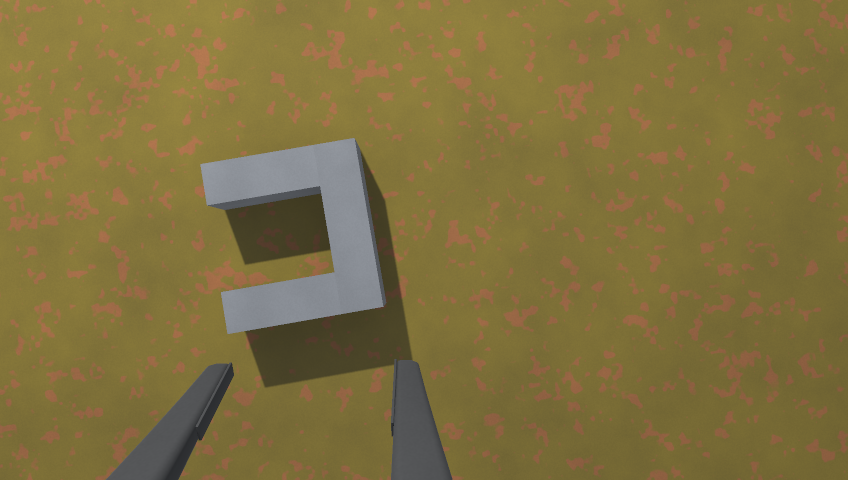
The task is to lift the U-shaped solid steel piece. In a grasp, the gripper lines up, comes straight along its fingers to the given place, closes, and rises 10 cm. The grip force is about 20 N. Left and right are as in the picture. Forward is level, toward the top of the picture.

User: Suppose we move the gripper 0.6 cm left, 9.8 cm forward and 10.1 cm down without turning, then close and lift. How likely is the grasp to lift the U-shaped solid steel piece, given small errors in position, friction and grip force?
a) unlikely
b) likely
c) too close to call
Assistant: a

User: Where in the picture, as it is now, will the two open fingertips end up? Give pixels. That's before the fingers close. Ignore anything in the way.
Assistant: (292, 136) and (391, 134)

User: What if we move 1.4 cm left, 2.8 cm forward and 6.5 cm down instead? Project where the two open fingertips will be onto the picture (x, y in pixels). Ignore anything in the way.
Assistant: (252, 274) and (368, 272)

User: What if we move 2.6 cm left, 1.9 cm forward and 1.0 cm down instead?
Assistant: (165, 306) and (317, 303)

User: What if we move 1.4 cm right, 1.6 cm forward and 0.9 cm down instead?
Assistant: (283, 315) and (436, 312)

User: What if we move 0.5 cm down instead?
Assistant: (237, 365) and (394, 362)

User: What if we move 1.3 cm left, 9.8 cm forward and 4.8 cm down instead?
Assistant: (245, 105) and (369, 103)

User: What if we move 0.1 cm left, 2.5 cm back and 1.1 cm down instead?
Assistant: (242, 437) and (394, 433)

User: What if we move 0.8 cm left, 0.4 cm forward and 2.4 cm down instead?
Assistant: (233, 344) and (374, 341)

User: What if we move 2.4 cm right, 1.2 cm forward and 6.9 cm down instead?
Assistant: (342, 309) and (456, 307)
